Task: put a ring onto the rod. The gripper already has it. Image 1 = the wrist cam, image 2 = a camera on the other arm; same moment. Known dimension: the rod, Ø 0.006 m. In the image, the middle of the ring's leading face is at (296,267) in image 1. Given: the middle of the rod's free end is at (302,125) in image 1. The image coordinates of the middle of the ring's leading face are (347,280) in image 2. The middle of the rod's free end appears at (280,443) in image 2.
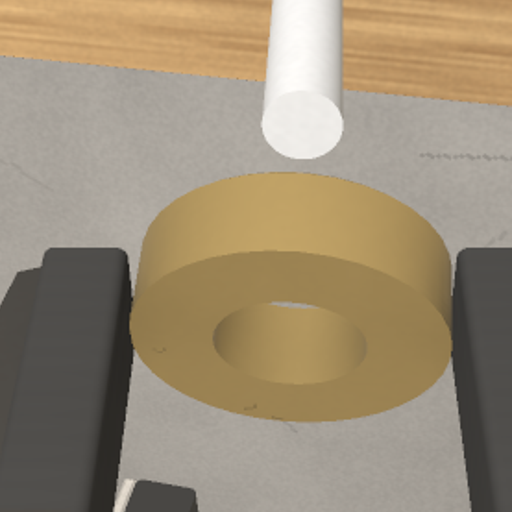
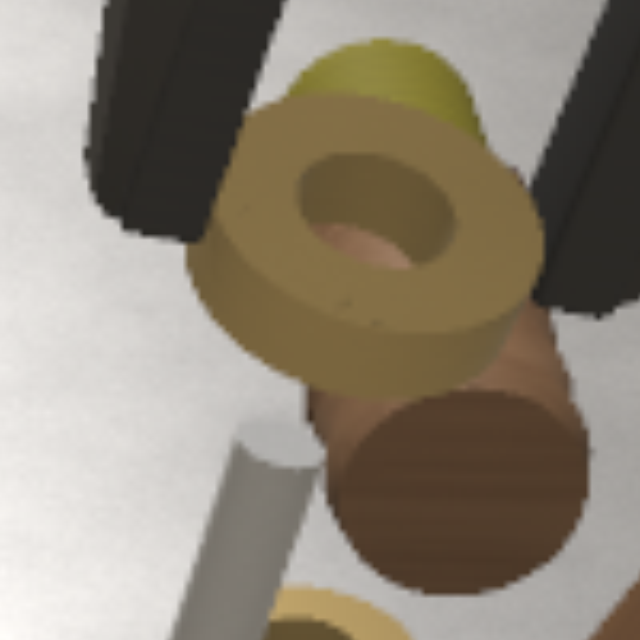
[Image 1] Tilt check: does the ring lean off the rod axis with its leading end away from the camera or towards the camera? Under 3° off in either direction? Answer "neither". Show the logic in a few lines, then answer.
If it were straight, the ring would be seen about 39° from end-on
It's seen about 55° from end-on
Its tail end leans 55 - 39 = 16° away from the camera, so its leading end points towards the camera
So: towards
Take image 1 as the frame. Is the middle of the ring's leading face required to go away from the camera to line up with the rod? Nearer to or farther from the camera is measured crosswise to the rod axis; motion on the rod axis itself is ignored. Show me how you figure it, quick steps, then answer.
Image 1: leading end at (296,267), rod at (302,125)
Image 2: leading end at (347,280), rod at (280,443)
Let g be the gap along the axis, d the offset away from image 1's camera, and s the offset to the right in image 1
s ≈ 0.0 mm
In image 1 it looks 9.5 mm out along the axis: 0.54 g + 0.84 d = 9.5
In image 2 it looks 10.8 mm out along the axis: 0.88 g - 0.46 d + 0.14 s = 10.8
Solving: g = 13.6 mm, d = 2.6 mm
So: no
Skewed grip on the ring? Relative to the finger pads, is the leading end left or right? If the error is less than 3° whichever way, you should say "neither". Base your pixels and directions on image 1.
right
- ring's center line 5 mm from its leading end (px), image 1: (291,329)
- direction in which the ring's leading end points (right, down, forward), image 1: [0.07, -0.82, 0.56]
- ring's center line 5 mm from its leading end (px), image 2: (371,222)
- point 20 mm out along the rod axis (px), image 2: (371,172)
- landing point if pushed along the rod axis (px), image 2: (285,463)
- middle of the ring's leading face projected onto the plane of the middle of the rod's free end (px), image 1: (301,153)
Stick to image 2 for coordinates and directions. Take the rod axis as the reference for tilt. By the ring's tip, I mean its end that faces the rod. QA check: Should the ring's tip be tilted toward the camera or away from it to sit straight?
The tip should be tilted 16° toward the camera.
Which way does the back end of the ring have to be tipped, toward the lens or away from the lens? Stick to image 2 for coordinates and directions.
Away from the lens
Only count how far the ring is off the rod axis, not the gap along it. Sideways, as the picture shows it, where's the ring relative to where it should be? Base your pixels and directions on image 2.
Too far right
